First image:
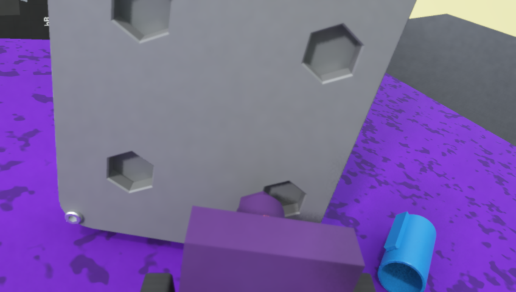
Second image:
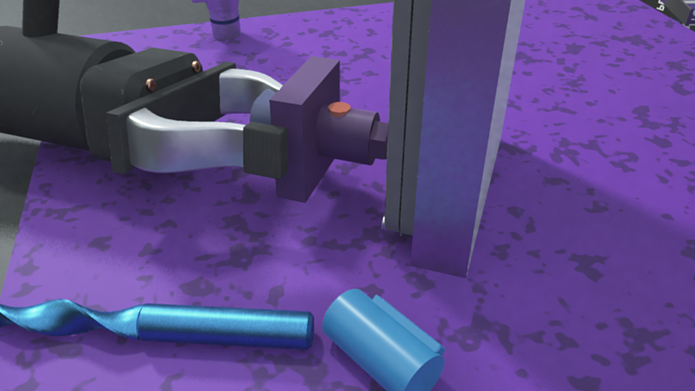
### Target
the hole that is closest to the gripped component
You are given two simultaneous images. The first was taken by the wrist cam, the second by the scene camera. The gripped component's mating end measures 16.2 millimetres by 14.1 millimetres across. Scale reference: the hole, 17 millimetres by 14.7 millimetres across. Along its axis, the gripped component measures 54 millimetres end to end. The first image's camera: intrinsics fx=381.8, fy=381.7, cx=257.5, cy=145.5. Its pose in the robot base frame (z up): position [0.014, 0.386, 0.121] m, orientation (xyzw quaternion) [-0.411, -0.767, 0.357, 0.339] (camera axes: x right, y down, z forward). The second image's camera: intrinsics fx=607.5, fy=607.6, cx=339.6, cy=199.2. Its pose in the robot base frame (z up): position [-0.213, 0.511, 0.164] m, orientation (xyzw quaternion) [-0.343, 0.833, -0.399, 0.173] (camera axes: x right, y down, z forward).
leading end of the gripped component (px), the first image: (259, 208)
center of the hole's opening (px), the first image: (282, 200)
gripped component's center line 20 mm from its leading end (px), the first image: (259, 253)
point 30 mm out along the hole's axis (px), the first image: (288, 267)
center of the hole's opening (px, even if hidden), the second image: (397, 154)
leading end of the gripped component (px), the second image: (389, 141)
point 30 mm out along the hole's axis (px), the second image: (322, 140)
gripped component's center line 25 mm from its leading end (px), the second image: (328, 131)
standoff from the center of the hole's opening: 5.5 mm
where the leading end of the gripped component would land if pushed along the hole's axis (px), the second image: (403, 144)
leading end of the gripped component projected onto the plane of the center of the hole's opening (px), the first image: (259, 197)
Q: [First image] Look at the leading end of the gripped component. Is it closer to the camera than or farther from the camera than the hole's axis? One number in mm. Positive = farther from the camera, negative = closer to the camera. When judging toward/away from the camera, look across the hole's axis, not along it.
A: -1.5
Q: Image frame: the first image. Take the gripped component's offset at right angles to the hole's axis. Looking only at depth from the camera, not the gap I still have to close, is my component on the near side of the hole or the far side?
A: It's on the near side.
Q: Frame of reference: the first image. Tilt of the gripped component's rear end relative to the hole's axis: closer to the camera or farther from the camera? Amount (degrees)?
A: 0°
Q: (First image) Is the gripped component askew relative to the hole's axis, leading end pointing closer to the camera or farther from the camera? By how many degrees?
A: 0°
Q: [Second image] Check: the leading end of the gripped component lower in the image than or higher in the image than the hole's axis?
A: higher
